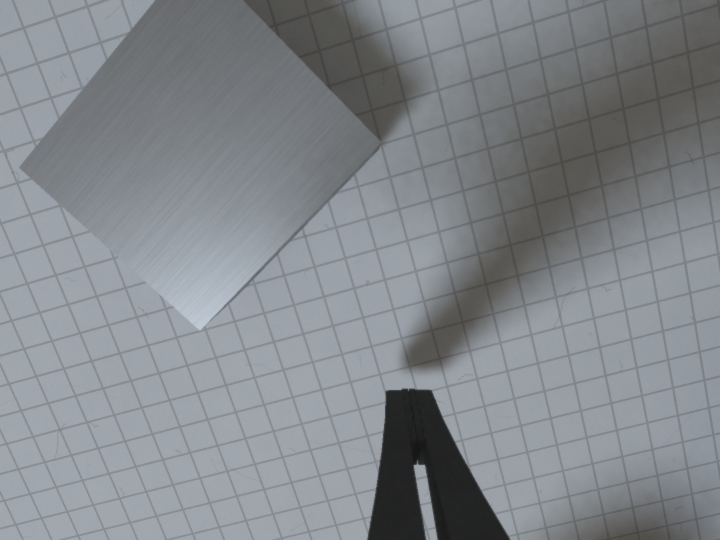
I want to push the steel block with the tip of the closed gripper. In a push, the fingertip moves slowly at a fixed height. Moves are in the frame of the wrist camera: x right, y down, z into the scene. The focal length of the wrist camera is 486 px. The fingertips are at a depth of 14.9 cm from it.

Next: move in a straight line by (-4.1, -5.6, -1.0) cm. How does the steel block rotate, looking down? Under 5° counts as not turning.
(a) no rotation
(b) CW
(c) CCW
a
